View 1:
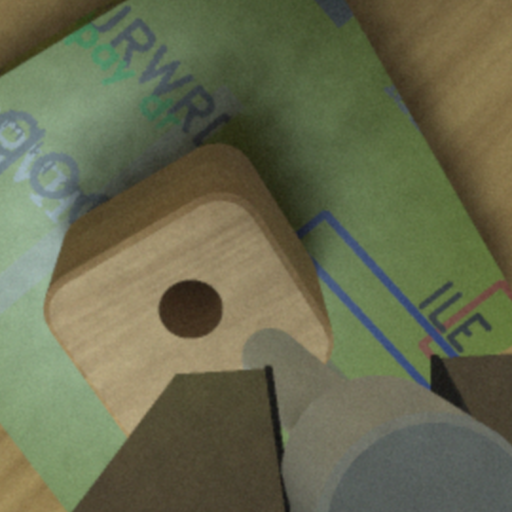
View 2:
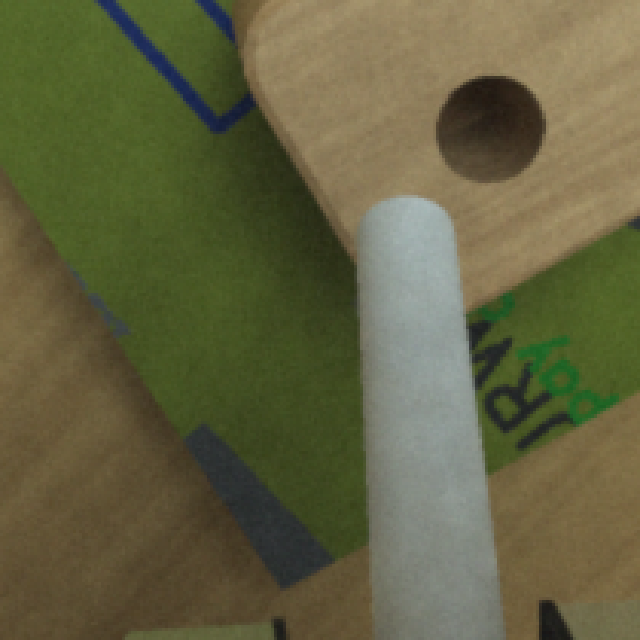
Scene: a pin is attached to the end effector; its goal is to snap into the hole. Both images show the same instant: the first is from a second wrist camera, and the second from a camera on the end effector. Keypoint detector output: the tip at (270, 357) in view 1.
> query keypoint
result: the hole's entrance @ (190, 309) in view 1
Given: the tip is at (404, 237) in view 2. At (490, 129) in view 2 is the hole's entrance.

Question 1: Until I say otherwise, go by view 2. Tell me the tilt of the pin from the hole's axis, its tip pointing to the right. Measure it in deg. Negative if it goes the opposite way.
+4
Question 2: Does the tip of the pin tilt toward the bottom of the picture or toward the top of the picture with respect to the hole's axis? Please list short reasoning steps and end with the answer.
Tip at (404, 237)
30 mm back along its center line: (432, 560)
If it were straight, that would be at (483, 398)
The difference has a component of 175.0 px toward the bottom of the picture
At about 17.4 px/mm, that's 175.0 / 17.4 = 10.1 mm
Its back end leans asin(10.1 / 30) = 20° that way, so its tip points toward the top of the picture
=> Up
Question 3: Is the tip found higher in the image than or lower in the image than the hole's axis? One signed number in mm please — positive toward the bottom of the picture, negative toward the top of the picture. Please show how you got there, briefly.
Tip at (404, 237), hole at (490, 129)
Gap along the axis ≈ 19.6 mm
Pushed straight in, it lands at (371, 168)
Its miss has a component of 37.7 px toward the bottom of the picture
Scale that way ≈ 12.33 px/mm
Offset = 37.7 / 12.33 = 3.1 mm
=> +3.1
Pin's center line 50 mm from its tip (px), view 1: (365, 460)
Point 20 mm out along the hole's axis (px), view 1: (190, 384)
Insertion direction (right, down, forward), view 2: [-0.04, -0.28, 0.96]
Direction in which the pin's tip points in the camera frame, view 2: [0.03, -0.58, 0.81]
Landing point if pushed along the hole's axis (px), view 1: (260, 287)
